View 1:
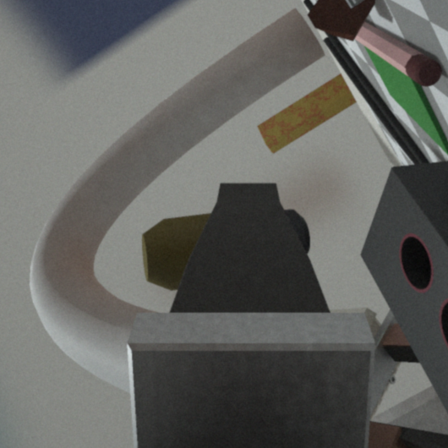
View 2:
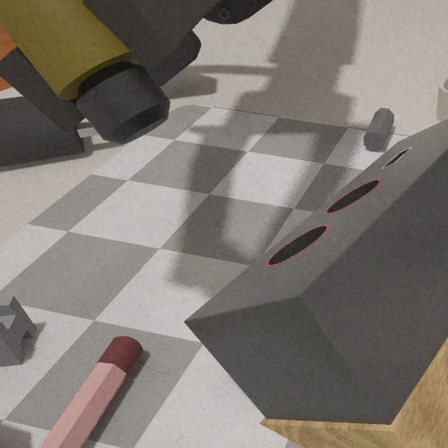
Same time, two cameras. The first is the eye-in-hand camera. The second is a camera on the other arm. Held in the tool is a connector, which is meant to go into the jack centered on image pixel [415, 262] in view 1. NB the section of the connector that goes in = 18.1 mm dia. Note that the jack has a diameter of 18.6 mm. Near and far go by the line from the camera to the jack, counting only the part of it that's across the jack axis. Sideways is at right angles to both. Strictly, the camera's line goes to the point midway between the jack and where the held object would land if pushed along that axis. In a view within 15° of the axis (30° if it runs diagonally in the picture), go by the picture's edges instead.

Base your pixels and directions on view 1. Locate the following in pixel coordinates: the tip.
(302, 235)
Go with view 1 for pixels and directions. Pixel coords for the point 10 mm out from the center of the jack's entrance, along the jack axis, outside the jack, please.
(390, 266)
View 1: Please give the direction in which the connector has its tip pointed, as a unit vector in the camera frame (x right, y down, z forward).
[0.96, -0.08, 0.28]
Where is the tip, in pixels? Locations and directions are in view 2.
(145, 130)
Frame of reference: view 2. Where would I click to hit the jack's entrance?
(297, 245)
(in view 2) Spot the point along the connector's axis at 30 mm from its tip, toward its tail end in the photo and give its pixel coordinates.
(51, 5)
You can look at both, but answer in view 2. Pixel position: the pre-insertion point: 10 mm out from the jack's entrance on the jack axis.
(276, 213)
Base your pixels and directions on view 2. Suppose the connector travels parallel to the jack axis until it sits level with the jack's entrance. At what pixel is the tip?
(250, 271)
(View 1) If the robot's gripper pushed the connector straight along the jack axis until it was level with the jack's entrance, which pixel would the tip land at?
(413, 219)
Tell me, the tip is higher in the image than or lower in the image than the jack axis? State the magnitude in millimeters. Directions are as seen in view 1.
Higher, 14.8 mm
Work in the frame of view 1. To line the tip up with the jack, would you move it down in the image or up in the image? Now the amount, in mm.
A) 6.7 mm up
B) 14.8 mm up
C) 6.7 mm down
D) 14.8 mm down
D
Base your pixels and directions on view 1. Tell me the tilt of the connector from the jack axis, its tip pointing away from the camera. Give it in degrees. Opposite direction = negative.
0
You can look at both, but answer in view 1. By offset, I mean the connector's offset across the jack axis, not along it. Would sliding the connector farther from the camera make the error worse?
No
